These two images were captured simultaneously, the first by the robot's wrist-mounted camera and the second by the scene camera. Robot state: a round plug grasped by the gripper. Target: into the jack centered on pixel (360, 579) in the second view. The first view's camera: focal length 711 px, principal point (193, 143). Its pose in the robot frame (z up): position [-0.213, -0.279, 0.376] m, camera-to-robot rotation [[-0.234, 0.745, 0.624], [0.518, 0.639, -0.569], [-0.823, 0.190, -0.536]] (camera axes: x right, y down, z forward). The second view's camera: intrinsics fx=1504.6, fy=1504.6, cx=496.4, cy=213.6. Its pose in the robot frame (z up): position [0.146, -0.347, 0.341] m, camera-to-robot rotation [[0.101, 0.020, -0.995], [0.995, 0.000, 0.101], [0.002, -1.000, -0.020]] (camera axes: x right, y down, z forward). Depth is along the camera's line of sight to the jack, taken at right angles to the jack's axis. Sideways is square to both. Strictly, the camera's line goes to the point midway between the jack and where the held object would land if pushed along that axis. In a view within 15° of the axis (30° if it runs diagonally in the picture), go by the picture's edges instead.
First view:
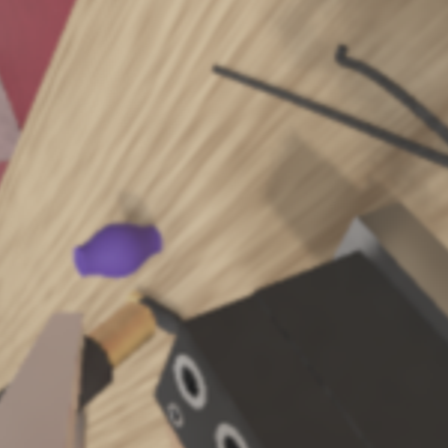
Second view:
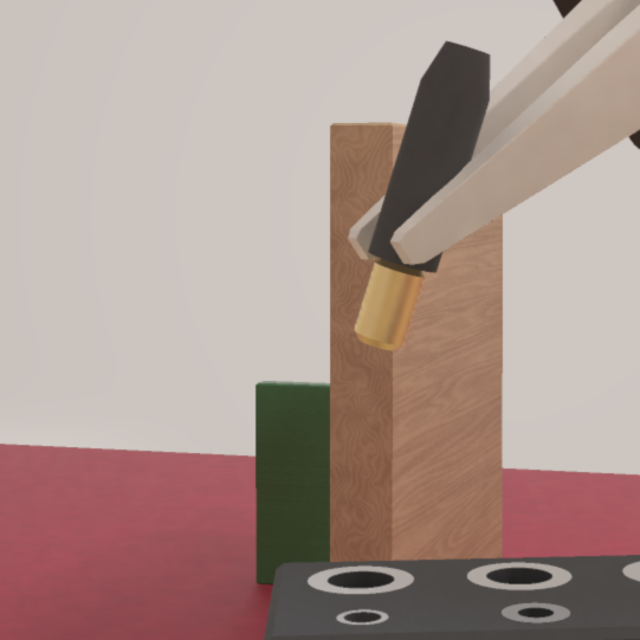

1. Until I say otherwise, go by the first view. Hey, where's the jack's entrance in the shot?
(189, 381)
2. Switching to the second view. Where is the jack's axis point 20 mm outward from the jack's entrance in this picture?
(361, 427)
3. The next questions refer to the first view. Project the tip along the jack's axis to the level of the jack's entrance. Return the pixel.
(246, 278)
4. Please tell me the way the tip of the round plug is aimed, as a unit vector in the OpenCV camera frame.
[0.65, -0.41, 0.64]
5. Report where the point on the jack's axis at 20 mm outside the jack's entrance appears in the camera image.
(122, 411)
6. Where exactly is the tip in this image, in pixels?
(144, 316)
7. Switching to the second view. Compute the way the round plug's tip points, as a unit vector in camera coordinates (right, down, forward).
[-0.30, 0.95, 0.05]
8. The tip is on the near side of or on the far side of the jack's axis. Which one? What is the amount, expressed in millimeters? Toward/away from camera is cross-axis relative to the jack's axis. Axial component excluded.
Far side, 46.7 mm
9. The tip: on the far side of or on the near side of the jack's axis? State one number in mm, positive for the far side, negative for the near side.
+46.7
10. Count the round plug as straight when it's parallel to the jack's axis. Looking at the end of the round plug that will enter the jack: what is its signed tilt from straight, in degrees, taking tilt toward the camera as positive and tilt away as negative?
-3°
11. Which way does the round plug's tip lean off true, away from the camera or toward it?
Away
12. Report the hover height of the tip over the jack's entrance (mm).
25.8 mm
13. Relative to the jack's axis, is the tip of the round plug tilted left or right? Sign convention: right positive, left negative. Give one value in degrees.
-17
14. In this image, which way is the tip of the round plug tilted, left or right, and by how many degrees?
Left, 17 degrees
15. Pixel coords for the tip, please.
(376, 344)
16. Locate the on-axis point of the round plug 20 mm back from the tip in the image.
(413, 226)
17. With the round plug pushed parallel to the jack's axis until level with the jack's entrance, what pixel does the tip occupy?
(376, 504)
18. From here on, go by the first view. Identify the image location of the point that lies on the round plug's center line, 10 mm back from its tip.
(107, 346)
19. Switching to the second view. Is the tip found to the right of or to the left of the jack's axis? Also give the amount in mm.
Right, 2.3 mm
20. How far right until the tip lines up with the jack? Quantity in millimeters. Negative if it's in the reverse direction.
-2.3
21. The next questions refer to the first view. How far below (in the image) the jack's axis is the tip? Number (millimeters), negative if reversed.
-16.9
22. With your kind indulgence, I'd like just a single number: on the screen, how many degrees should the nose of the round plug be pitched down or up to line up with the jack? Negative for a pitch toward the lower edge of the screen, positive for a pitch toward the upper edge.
-17°
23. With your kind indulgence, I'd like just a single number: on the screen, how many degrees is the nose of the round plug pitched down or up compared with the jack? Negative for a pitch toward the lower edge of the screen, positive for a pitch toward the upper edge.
+17°
